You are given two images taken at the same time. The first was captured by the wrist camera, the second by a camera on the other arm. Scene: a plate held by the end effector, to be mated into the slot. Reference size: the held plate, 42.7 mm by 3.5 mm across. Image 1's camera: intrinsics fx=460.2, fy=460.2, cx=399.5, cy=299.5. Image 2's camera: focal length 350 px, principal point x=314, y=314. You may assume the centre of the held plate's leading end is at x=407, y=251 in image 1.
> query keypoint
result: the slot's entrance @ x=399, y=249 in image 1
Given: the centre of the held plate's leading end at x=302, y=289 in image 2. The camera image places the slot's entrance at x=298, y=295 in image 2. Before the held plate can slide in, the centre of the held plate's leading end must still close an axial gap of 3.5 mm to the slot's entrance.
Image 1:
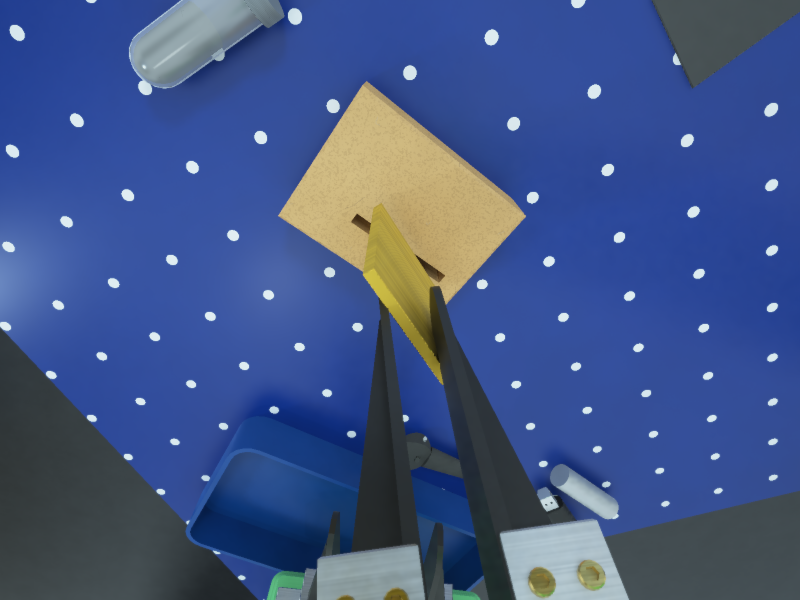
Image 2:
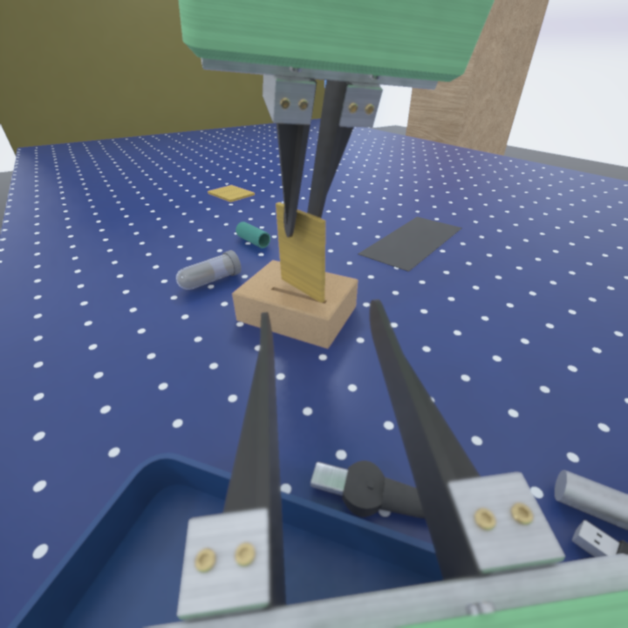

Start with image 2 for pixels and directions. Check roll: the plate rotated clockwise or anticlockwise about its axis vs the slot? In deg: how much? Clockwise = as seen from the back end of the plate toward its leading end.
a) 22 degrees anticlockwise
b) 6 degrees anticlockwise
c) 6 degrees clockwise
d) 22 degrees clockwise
d
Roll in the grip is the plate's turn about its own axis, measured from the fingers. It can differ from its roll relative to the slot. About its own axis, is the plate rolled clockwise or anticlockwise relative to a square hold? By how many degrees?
anticlockwise, 27 degrees
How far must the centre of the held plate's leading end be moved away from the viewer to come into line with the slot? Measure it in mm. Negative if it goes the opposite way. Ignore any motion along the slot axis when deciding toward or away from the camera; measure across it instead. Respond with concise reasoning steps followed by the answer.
Image 2: leading end at x=302, y=289, slot at x=298, y=295
Image 1: leading end at x=407, y=251, slot at x=399, y=249
Let g be the gap along the axis, d the offset away from image 2's camera, and s the offset to the right in image 2
s ≈ 2.9 mm
In image 2 it looks 3.5 mm out along the axis: 0.84 g + 0.55 d = 3.5
In image 1 it looks 0.7 mm out along the axis: 0.38 g - 0.91 d + 0.16 s = 0.7
Solving: g = 3.4 mm, d = 1.2 mm
=> -1.2
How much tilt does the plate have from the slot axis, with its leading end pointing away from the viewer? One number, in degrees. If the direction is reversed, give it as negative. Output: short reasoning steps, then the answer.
Leading end at x=302, y=289
50 mm back along its center line: x=299, y=222
If it were straight, that would be at x=300, y=222
The difference has a component of 0.3 px toward the viewer
At about 0.61 px/mm, that's 0.3 / 0.61 = 0.5 mm
Its back end leans asin(0.5 / 50) = 1° that way, so its leading end points away from the viewer
=> +1
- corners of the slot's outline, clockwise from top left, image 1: x=356, y=213, x=445, y=275, x=438, y=282, x=350, y=221
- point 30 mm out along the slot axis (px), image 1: x=400, y=283
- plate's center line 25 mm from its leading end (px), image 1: x=408, y=279
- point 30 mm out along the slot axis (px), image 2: x=296, y=256
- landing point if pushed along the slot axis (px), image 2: x=302, y=294
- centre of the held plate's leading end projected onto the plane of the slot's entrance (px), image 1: x=407, y=247
